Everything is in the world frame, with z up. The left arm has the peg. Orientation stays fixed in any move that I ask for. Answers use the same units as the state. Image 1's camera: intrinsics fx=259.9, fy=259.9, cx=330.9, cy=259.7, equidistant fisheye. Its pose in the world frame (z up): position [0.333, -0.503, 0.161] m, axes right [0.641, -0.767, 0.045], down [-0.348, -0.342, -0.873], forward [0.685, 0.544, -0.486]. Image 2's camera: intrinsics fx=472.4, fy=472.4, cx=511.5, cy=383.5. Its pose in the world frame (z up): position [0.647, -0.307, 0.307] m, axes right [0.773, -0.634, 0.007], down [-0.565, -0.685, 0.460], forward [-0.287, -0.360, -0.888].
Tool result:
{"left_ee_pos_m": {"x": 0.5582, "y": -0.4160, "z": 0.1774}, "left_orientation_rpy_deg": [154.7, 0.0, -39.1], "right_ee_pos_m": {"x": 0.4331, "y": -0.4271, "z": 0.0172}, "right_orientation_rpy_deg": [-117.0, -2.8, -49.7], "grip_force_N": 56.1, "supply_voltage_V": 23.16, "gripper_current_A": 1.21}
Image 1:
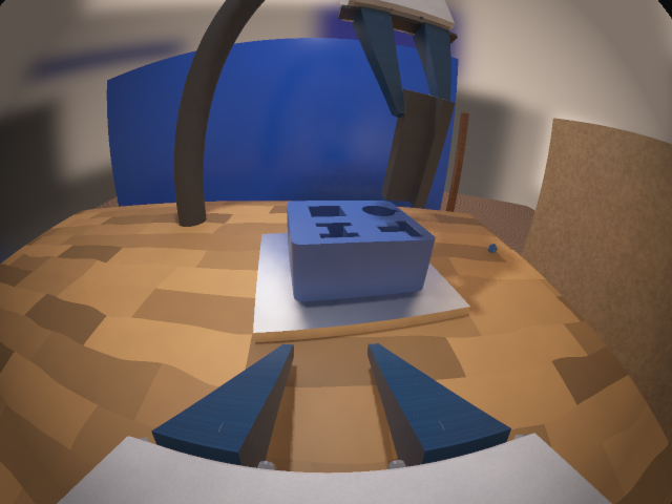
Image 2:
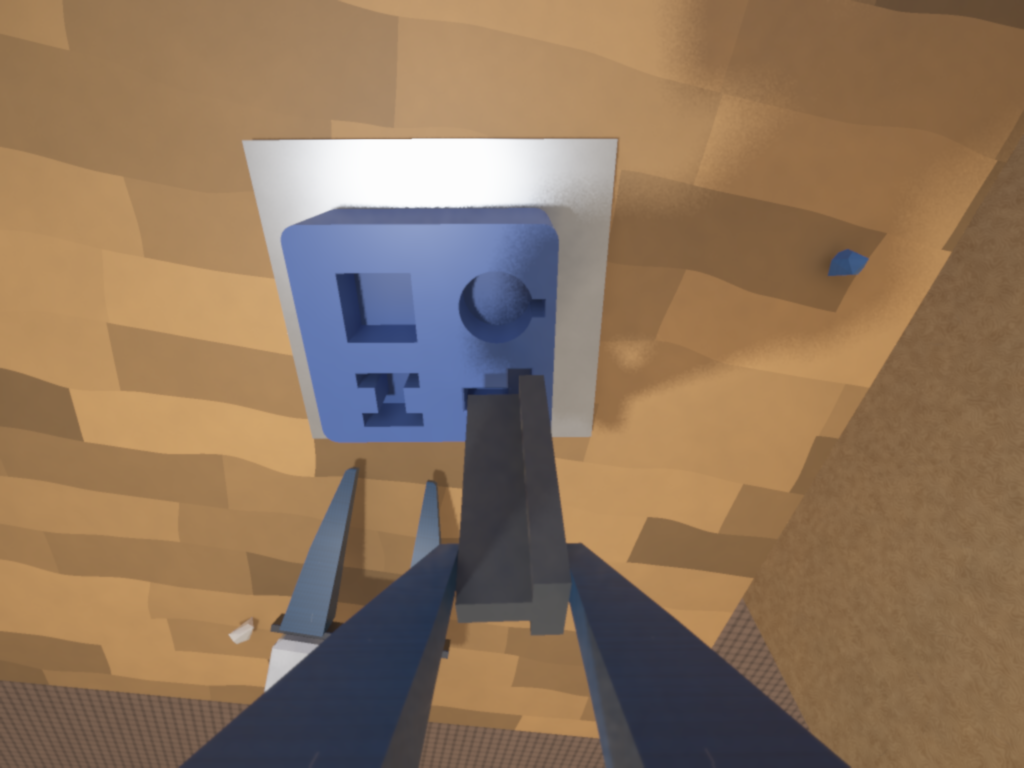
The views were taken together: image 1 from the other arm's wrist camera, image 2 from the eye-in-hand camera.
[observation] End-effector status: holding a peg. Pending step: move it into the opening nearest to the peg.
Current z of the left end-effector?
0.1774 m
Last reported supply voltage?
23.16 V
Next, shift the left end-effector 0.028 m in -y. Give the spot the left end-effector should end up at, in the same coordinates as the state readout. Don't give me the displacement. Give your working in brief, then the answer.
Now at {"x": 0.5582, "y": -0.4160, "z": 0.1774}
Move by {"x": 0.0000, "y": -0.0280, "z": 0.0000}
x: 0.5582 + 0.0000 = 0.5582
y: -0.4160 - 0.0280 = -0.4440
z: 0.1774 + 0.0000 = 0.1774
Answer: {"x": 0.5582, "y": -0.4440, "z": 0.1774}
